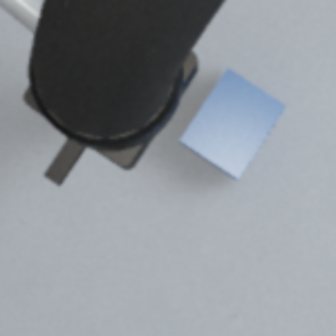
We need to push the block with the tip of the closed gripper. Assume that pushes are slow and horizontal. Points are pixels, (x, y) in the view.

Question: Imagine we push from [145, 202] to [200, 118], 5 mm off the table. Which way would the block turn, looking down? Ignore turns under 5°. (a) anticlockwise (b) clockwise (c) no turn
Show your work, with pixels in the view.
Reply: In the view, it goes mostly up.
The center of mass is at [232, 124].
The push's line passes left of the center of mass.
Pushing up, left of the center of mass, turns it clockwise.
Answer: b
